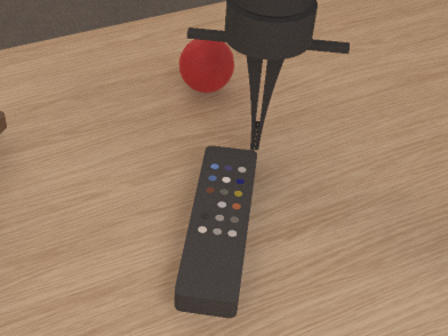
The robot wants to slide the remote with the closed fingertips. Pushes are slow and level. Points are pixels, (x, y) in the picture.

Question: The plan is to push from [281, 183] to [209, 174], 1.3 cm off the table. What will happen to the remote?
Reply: It slides, and turns counterclockwise by about 25° (seen from above).
